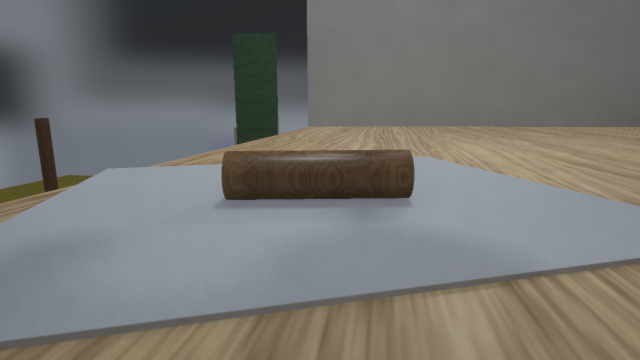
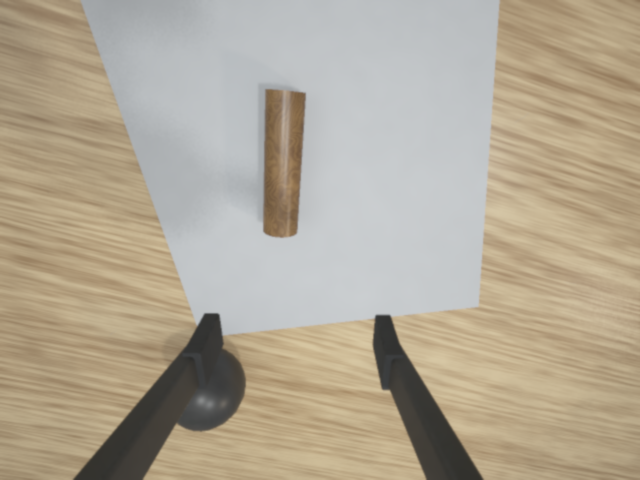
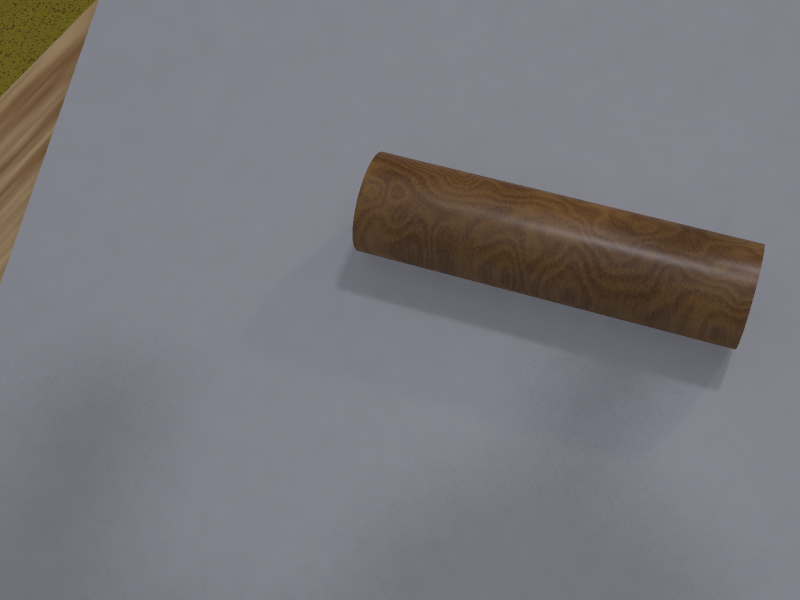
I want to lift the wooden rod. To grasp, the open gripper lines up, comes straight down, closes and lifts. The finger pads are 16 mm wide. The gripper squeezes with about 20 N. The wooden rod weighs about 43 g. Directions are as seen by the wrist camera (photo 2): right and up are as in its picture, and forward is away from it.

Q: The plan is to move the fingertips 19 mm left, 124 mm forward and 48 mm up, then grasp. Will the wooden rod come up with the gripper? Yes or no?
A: Yes
